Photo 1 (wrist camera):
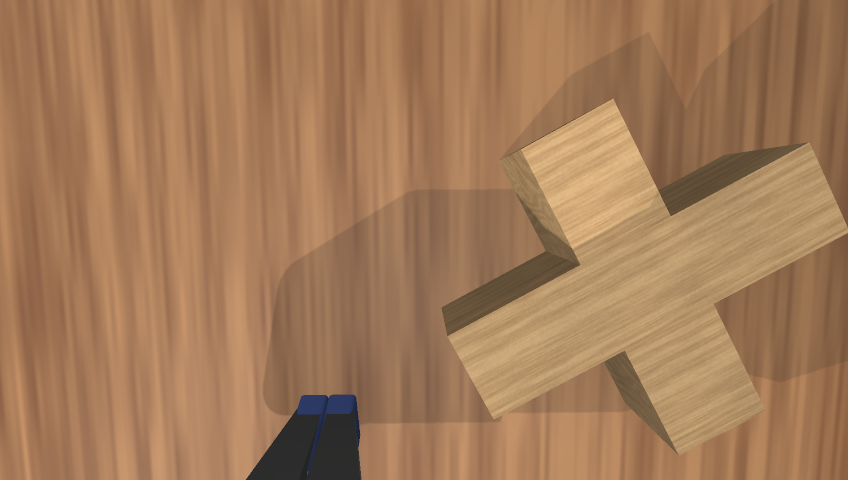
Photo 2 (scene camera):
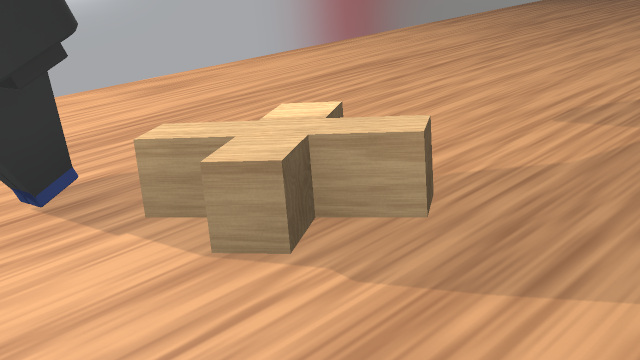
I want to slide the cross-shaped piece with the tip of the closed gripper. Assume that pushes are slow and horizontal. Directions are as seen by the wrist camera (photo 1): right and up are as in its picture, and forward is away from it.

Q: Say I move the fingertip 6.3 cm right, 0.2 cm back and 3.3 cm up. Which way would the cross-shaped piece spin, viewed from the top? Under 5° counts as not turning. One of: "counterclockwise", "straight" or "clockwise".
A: straight

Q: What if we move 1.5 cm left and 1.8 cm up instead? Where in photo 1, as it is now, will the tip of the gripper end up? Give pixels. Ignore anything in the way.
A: [285, 360]

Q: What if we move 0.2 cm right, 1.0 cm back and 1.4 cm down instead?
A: [332, 478]

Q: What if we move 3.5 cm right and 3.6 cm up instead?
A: [440, 305]

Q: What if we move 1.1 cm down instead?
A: [331, 450]
